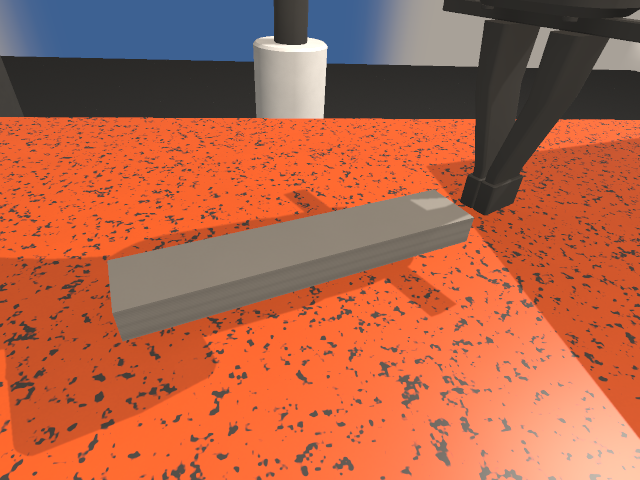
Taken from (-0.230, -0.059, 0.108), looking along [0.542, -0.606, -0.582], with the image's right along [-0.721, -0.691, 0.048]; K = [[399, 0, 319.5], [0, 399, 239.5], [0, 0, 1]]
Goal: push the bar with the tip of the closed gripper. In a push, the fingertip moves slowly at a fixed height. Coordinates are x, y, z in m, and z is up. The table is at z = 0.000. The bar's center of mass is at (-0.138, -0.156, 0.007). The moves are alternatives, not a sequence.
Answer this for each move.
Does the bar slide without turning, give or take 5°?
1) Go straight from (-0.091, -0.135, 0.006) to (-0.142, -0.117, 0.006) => No.
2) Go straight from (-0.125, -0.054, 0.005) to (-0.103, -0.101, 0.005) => No.
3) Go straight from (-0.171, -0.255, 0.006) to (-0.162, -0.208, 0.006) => Yes.
